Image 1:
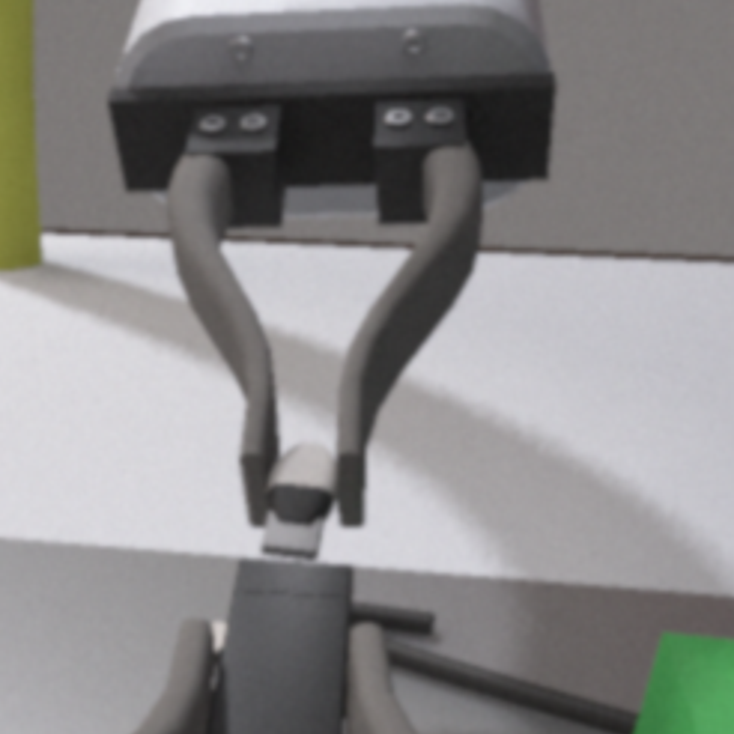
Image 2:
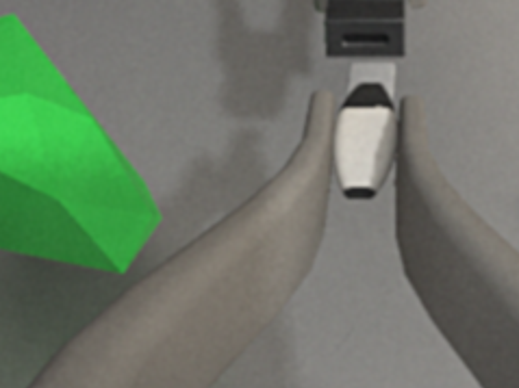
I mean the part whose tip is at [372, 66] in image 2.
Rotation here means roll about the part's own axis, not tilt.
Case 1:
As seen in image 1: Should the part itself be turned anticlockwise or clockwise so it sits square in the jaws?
Anticlockwise

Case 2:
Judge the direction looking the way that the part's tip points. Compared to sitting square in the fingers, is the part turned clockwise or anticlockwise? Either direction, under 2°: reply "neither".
Anticlockwise
